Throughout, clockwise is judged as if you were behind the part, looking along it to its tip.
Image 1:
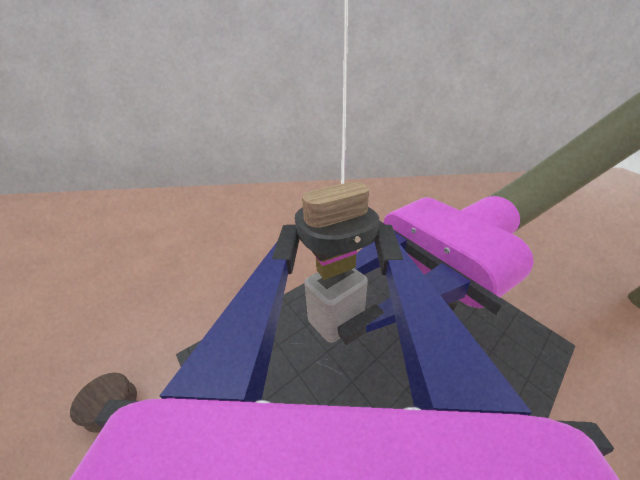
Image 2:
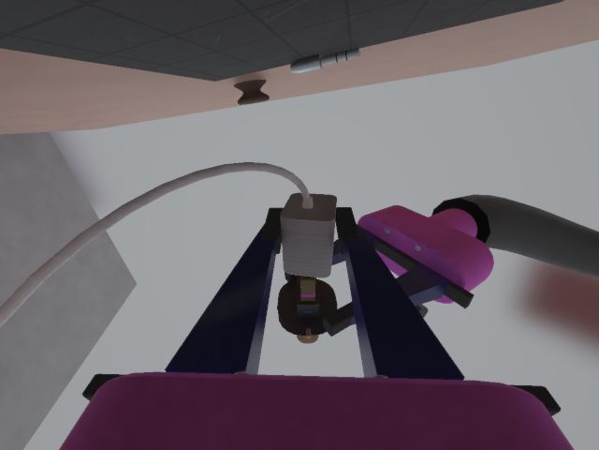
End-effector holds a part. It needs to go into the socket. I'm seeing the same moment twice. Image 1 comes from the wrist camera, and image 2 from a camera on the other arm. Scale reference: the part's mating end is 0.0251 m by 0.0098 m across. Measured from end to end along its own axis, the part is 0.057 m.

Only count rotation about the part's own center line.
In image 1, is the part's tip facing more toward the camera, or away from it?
away
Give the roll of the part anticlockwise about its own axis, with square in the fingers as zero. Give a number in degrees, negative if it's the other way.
30
